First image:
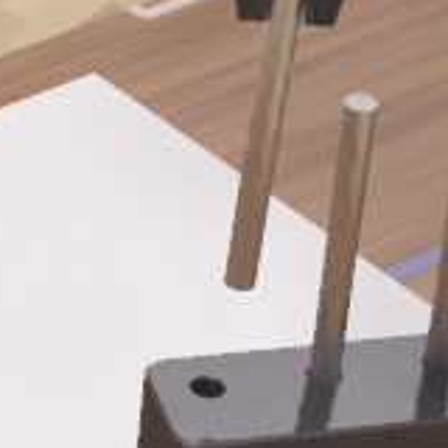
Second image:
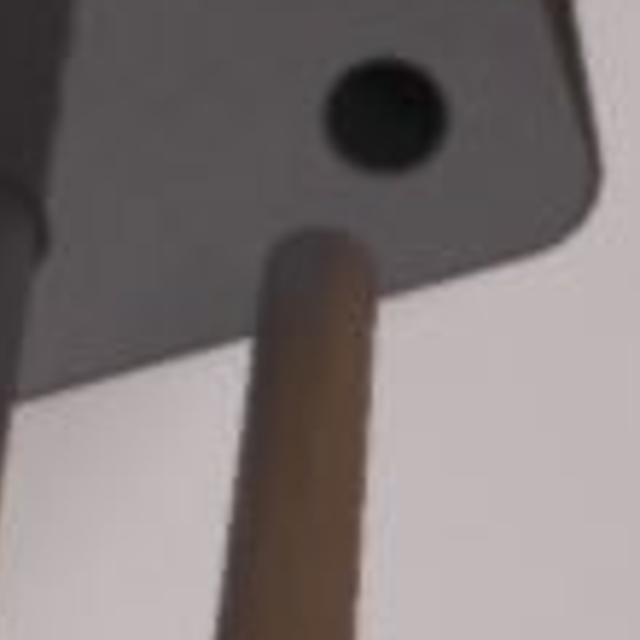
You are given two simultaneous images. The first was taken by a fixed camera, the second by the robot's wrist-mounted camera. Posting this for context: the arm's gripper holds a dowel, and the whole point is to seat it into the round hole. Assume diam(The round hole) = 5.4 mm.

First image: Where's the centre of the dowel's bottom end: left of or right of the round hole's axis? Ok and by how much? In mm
3 mm right
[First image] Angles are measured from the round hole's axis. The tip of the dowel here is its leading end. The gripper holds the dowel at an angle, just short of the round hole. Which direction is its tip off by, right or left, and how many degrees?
Left, 2 degrees
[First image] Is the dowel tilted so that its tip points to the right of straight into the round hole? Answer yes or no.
no
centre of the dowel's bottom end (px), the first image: [239, 282]
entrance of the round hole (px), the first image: [207, 386]
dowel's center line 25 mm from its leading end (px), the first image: [261, 150]
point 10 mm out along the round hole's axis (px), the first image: [213, 337]
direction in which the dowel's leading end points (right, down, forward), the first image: [-0.08, 0.83, 0.55]
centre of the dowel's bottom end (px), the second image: [319, 281]
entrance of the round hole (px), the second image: [386, 117]
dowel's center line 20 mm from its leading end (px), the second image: [301, 468]
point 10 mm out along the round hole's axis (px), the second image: [389, 191]
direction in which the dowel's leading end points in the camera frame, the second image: [0.05, -0.27, 0.96]
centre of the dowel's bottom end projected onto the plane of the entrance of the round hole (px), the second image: [318, 117]
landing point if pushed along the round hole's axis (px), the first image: [227, 388]
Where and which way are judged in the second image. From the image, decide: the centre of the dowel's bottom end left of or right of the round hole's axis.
left
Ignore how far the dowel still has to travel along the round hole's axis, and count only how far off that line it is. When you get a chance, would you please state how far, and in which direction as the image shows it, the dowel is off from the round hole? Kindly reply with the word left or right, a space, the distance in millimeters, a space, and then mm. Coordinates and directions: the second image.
left 3 mm
